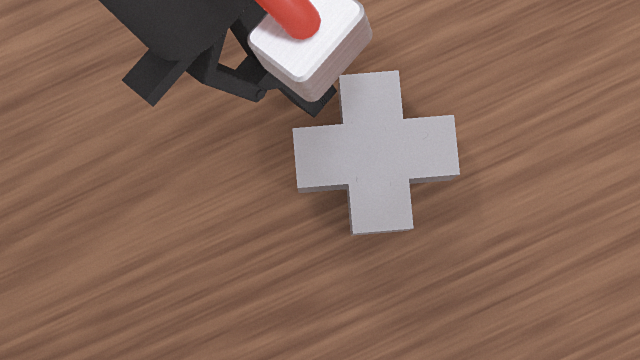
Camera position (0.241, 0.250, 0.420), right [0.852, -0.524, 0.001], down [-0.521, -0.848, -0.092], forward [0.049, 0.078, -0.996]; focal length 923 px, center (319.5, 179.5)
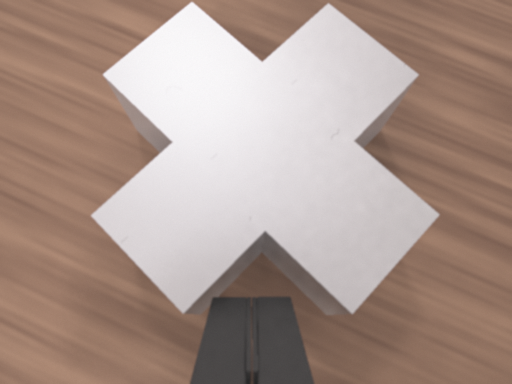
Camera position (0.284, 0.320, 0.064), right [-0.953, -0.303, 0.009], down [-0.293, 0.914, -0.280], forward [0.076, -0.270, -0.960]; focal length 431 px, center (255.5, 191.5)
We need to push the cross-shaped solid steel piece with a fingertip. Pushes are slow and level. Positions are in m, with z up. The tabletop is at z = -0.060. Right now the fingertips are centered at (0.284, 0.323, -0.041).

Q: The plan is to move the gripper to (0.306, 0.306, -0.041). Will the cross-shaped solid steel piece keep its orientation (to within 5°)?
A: No
